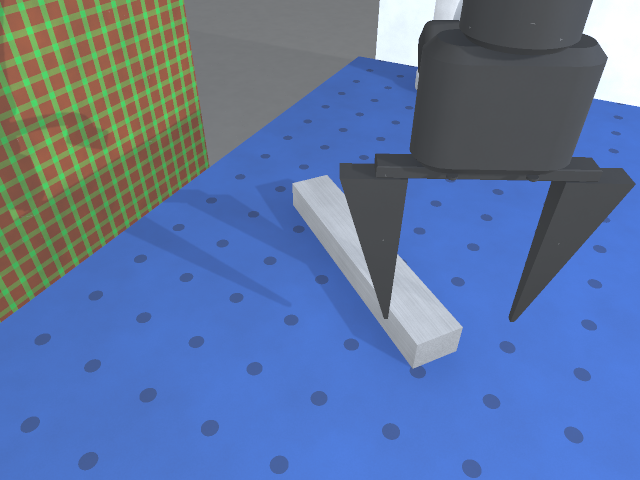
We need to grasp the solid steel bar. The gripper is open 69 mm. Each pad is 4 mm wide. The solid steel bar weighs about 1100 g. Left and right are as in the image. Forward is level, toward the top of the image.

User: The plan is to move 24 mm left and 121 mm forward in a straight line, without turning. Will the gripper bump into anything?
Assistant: No.
